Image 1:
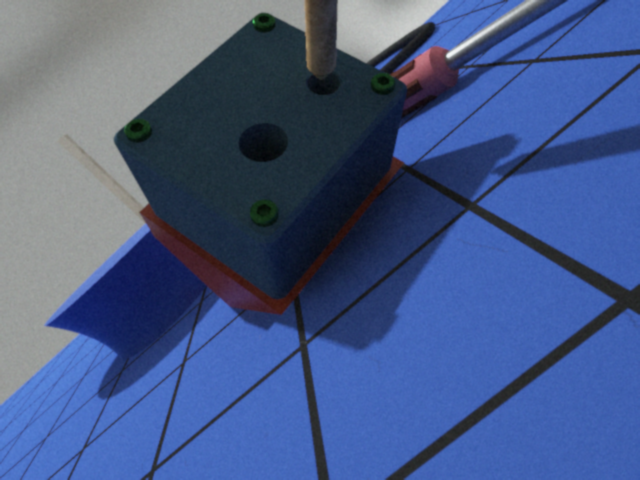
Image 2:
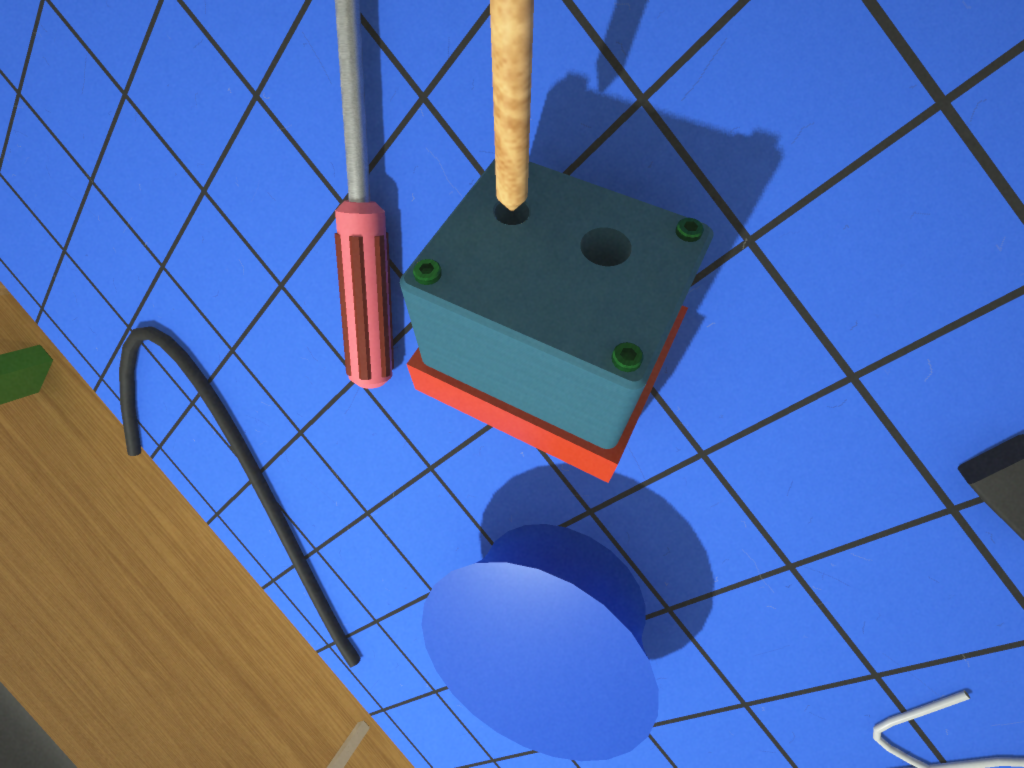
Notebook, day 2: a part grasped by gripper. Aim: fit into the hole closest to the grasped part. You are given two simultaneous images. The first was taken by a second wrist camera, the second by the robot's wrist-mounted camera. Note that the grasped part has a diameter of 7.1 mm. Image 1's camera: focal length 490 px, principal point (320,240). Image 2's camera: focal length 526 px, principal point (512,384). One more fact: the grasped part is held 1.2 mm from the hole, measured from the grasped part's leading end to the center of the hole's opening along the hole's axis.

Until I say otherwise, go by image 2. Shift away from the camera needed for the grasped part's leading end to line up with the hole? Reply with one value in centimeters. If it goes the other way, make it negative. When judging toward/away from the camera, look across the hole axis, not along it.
0.1
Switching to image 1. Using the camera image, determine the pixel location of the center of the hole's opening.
(323,81)
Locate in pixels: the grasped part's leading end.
(321,77)
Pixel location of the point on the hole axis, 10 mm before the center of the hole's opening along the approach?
(323,49)
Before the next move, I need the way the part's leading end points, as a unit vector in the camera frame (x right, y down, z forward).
[0.01, 0.47, 0.88]
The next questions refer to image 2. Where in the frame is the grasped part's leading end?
(512,208)
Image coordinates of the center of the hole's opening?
(512,210)
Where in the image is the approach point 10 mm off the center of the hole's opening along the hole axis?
(512,176)
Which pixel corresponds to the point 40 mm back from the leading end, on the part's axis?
(512,26)
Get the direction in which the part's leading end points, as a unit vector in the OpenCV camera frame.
[0.00, 0.46, 0.89]
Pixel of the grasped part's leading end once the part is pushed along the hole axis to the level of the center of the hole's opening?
(512,212)
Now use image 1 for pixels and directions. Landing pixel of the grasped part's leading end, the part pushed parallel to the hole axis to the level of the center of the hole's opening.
(321,81)
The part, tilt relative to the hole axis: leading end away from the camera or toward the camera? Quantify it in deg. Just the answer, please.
0 deg
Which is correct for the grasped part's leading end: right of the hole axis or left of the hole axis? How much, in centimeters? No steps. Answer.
left, 0.1 cm
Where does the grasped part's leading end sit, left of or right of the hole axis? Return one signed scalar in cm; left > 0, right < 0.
0.1
